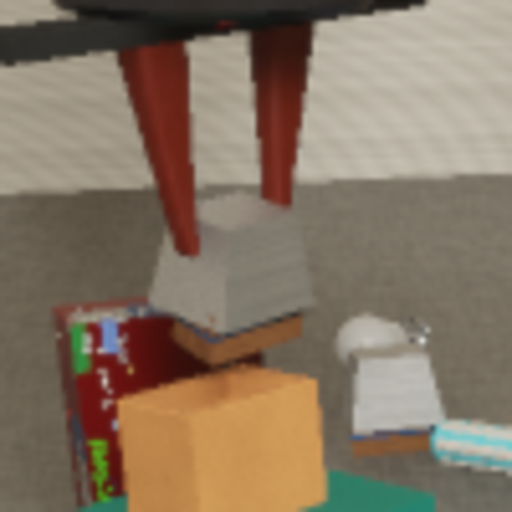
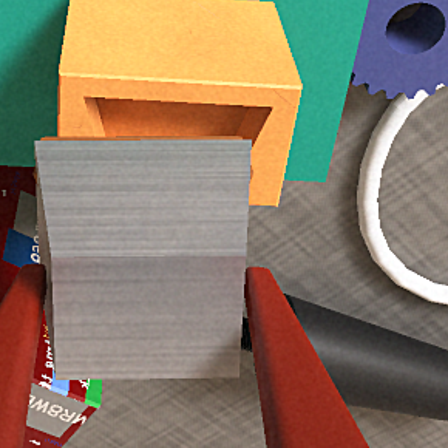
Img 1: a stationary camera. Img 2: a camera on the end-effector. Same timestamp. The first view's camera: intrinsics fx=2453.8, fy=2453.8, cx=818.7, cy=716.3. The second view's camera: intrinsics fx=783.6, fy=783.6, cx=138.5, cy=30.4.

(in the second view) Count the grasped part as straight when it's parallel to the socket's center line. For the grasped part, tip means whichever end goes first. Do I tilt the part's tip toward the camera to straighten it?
Yes.
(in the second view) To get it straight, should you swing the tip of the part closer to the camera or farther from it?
closer
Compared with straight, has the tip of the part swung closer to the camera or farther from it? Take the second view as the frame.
farther
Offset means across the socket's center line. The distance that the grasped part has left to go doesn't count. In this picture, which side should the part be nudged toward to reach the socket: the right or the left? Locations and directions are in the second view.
It should be nudged toward the right.
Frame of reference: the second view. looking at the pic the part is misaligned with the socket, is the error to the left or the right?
to the left
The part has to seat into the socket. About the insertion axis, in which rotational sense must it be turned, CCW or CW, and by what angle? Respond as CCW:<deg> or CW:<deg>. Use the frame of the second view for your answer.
CW:4
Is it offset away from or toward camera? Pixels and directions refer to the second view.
Toward
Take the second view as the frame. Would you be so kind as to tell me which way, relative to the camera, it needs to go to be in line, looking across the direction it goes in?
Away from the camera
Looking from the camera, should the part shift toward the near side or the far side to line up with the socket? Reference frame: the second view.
Far side
